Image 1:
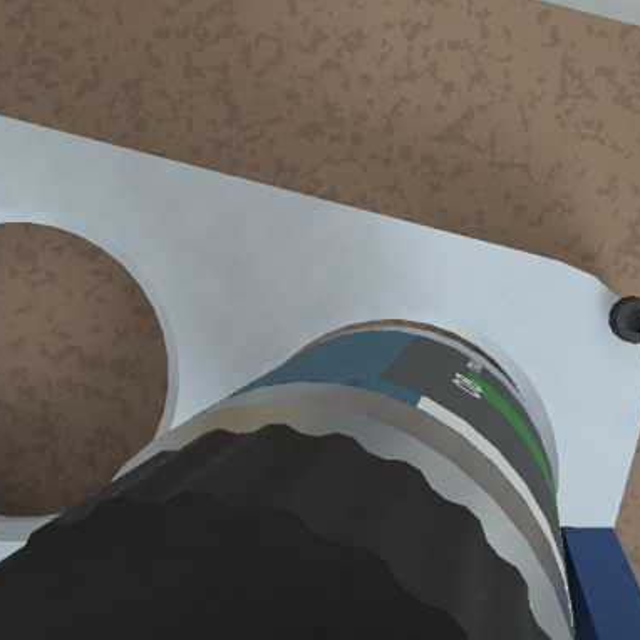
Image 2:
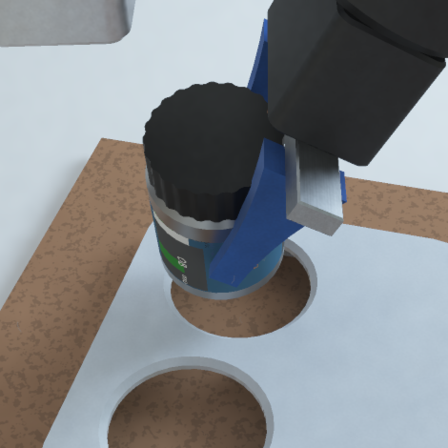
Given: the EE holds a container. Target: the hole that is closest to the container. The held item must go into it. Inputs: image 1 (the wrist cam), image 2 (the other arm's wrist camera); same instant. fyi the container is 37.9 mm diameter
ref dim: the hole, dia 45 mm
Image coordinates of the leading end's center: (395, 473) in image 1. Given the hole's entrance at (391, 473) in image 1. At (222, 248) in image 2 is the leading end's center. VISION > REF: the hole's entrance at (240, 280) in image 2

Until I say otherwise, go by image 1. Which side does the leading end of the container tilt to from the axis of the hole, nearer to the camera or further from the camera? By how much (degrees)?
further, 2.2°
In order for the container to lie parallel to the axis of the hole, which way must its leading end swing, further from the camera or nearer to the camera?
nearer
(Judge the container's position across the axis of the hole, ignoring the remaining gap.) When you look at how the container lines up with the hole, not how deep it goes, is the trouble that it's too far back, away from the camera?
No
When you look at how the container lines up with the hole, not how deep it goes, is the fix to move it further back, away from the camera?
Yes
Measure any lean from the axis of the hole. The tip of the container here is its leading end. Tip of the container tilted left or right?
Right
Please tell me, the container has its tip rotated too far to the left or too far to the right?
Too far to the right.
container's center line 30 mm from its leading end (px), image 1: (332, 601)
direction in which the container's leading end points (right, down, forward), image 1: [0.23, -0.02, 0.97]
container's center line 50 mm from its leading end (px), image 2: (214, 144)
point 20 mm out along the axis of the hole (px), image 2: (238, 234)
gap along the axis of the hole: 14.3 mm
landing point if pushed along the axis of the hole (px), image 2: (223, 280)
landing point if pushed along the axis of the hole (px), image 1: (389, 438)
